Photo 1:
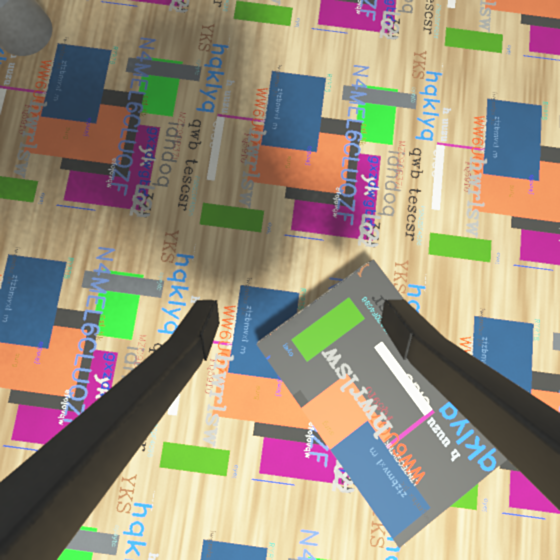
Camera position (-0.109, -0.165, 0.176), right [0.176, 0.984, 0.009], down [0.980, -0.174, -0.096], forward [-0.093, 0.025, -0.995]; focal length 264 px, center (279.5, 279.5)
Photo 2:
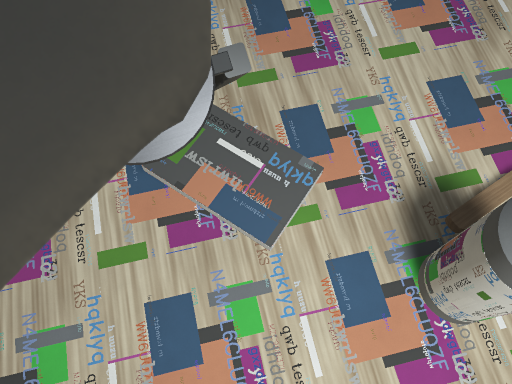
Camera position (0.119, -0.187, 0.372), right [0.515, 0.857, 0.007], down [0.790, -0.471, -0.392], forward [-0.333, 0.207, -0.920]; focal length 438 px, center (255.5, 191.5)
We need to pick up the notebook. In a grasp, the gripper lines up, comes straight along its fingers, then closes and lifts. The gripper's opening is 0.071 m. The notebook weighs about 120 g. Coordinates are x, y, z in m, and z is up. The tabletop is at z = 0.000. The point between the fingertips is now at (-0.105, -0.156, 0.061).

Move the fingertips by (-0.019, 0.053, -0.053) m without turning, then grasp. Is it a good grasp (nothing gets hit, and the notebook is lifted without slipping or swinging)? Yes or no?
No
